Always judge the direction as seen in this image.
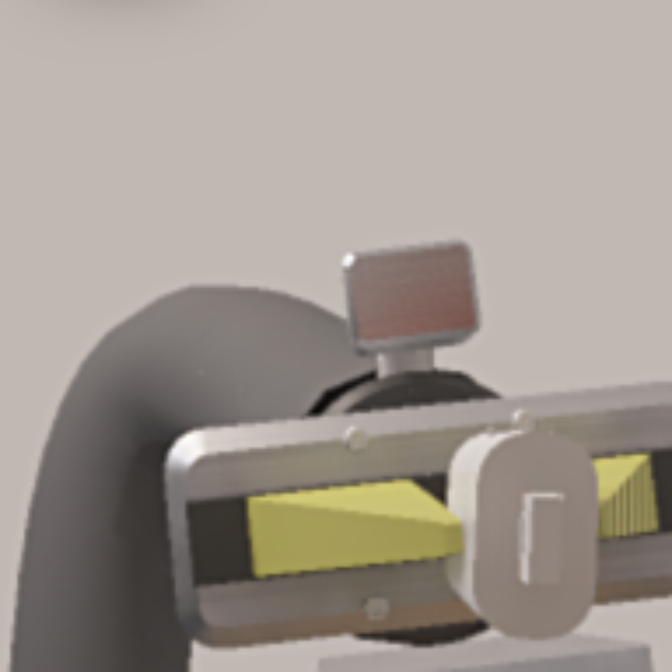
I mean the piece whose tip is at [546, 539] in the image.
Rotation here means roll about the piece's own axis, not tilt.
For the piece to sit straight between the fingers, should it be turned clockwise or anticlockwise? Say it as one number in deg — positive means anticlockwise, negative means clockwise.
9
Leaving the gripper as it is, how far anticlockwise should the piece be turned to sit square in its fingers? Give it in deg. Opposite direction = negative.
9
